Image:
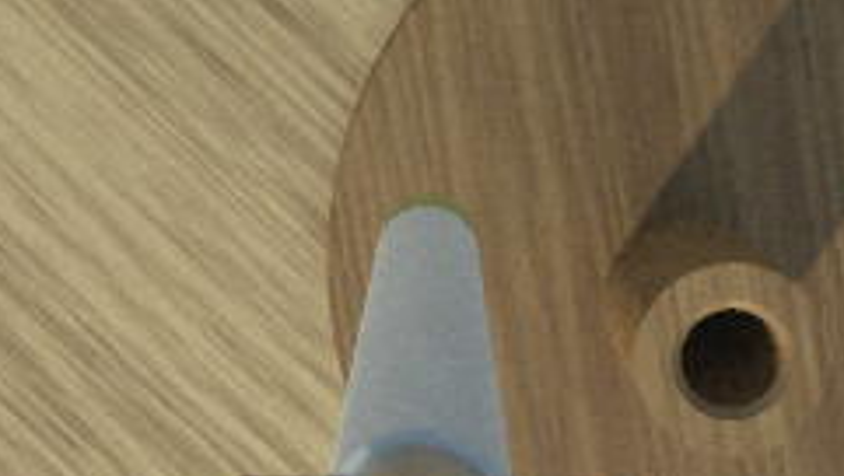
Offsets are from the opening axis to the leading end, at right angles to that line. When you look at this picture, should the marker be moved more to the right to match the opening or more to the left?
right

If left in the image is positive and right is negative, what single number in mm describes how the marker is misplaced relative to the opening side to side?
+40.8 mm

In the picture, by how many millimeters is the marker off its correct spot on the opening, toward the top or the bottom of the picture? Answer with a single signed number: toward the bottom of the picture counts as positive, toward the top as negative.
-16.7 mm
